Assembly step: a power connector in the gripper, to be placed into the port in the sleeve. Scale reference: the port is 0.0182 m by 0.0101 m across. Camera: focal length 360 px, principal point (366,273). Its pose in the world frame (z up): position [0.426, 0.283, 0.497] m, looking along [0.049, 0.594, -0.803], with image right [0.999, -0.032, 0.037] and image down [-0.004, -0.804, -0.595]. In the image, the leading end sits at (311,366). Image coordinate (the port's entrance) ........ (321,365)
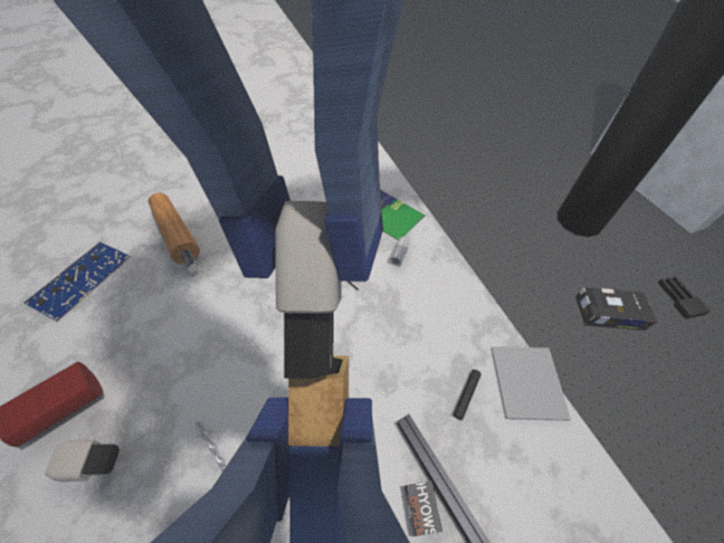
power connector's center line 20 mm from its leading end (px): (312,282)
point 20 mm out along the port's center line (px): (321,288)
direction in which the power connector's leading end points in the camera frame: [-0.01, 1.00, 0.06]
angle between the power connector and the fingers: 36.8°
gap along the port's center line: 1.8 mm
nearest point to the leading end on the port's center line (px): (321,358)
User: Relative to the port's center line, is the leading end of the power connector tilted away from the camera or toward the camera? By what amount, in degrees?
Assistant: away, 2.0°
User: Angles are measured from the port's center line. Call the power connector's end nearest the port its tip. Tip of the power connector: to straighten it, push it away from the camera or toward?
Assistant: Toward
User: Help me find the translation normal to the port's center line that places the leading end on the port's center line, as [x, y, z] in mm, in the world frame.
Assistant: [1.9, 4.2, -5.3]
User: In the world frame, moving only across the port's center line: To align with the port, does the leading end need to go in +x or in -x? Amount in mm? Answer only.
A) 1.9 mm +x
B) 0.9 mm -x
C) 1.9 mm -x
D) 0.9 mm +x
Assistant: A
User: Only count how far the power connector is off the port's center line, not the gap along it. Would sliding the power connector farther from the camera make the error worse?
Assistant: No
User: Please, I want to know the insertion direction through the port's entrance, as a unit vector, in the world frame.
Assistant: [0.00, -0.79, -0.61]
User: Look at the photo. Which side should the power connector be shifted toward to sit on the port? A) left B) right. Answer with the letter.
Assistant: B
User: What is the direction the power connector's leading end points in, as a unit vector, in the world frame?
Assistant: [-0.02, -0.77, -0.64]
